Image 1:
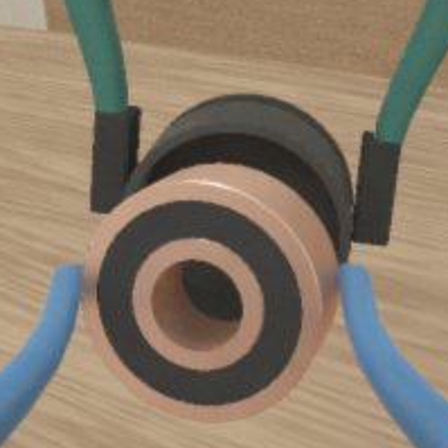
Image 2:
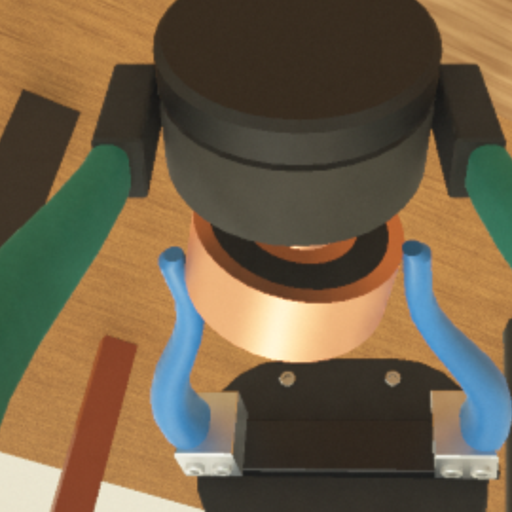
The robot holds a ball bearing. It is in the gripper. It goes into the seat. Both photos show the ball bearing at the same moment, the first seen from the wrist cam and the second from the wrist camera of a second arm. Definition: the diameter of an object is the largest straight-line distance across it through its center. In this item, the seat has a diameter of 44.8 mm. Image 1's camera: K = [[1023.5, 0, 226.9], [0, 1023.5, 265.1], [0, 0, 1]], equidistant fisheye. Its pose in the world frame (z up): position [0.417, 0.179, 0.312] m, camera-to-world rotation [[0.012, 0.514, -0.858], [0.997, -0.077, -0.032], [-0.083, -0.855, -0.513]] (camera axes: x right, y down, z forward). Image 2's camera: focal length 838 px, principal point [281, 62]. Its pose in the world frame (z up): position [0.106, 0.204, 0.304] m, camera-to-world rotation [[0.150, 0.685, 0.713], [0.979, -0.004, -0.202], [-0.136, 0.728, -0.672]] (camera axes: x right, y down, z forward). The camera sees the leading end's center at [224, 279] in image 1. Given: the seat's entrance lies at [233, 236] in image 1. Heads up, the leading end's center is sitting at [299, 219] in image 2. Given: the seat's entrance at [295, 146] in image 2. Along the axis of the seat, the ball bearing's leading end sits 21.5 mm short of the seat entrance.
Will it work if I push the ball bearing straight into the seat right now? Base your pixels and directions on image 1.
Not yet. Tilt the ball bearing's tail end 10° right and 3° away from the camera, pivoting on its leading end. Move the ball bearing 1.2 mm left. Then slide it straight in.
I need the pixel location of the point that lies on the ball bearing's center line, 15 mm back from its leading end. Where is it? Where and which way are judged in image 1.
[200, 302]
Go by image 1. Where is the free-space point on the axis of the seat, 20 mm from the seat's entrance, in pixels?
[220, 272]
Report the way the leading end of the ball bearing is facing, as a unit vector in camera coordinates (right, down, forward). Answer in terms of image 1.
[0.28, -0.26, 0.92]
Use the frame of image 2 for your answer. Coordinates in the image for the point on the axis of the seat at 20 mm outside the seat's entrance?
[294, 217]
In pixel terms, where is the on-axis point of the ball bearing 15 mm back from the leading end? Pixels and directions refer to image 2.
[287, 270]
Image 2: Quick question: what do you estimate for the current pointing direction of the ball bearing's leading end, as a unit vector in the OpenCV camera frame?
[0.16, -0.83, -0.53]
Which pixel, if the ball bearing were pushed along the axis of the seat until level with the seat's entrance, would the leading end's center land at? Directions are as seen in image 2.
[301, 144]
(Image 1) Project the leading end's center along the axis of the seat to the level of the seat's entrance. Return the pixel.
[237, 239]
